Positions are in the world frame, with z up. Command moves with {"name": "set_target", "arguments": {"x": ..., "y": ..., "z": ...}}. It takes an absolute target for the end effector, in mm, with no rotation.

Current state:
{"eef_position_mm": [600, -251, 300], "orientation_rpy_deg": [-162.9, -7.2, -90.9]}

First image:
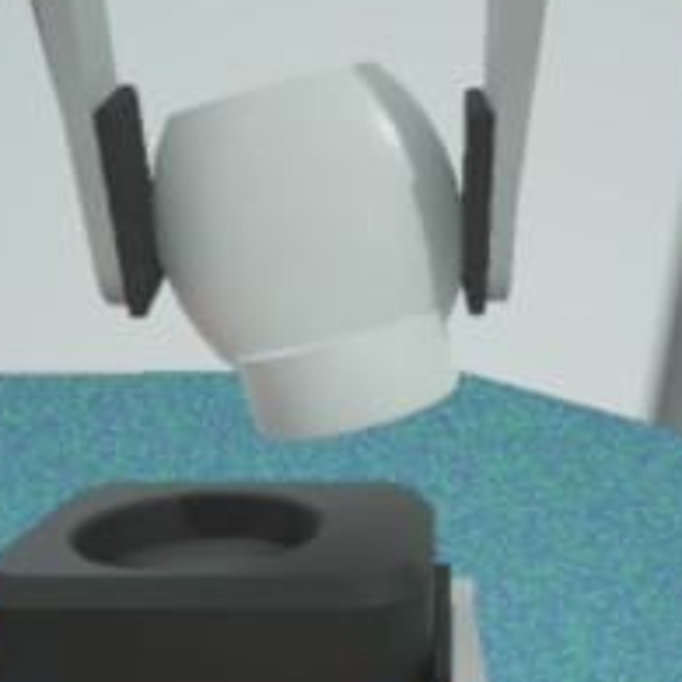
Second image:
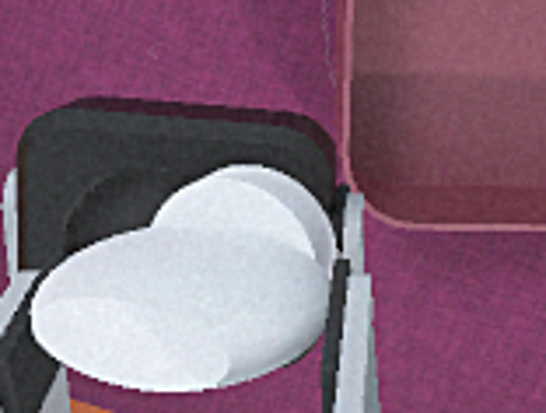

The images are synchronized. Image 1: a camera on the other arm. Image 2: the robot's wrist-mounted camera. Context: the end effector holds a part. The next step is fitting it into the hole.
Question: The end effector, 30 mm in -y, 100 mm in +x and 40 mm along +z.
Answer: {"name": "set_target", "arguments": {"x": 700, "y": -281, "z": 340}}

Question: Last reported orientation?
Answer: [-162.9, -7.2, -90.9]
